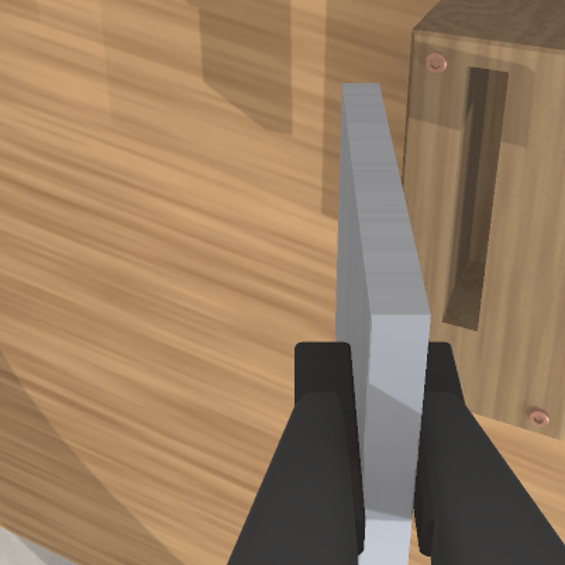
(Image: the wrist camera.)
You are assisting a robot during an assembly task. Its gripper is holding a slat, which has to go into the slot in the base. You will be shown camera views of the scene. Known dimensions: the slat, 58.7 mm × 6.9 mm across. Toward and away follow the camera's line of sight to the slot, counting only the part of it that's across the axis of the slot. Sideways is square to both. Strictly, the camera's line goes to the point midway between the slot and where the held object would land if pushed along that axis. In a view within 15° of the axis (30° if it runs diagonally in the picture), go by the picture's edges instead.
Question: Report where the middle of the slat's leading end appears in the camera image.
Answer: (355, 215)

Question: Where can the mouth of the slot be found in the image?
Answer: (472, 207)

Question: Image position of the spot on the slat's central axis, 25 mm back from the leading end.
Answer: (364, 295)

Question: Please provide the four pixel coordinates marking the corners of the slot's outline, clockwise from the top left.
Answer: (467, 66), (509, 72), (477, 331), (441, 322)

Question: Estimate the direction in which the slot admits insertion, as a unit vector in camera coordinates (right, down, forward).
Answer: [0.40, -0.37, 0.84]

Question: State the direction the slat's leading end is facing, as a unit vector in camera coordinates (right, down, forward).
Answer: [0.00, -0.44, 0.90]

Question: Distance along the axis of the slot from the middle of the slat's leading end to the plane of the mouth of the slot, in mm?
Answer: 9.7 mm

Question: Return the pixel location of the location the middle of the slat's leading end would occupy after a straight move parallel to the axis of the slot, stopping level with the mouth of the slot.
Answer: (370, 193)

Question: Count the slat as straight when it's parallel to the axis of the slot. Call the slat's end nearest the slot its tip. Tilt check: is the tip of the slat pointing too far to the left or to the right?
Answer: left

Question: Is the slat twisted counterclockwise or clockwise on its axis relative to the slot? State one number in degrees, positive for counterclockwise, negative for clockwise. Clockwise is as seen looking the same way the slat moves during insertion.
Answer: 0

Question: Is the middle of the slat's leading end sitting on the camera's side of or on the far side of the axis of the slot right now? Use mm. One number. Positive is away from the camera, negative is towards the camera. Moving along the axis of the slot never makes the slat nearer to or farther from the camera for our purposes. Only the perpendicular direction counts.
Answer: 9.7

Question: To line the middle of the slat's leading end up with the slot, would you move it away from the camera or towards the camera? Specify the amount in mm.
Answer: towards, 9.7 mm
